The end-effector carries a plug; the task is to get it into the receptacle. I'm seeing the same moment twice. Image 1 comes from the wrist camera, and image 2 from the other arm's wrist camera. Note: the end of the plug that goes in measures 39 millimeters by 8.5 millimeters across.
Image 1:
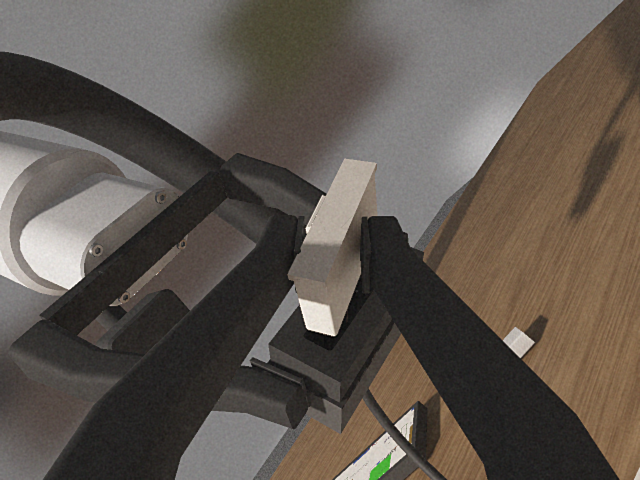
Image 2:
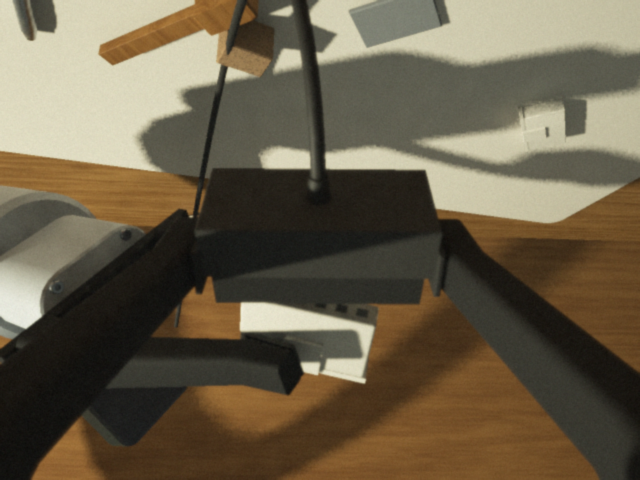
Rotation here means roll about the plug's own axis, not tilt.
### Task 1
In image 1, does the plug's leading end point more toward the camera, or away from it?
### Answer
Away
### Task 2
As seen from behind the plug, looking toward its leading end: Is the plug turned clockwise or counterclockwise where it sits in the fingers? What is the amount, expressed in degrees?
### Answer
19 deg clockwise
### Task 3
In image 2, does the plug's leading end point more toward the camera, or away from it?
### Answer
Toward
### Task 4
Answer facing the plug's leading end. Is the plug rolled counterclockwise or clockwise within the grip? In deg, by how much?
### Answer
19 deg counterclockwise
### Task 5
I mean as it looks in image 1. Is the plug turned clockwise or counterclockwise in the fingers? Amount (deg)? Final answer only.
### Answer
19 deg clockwise
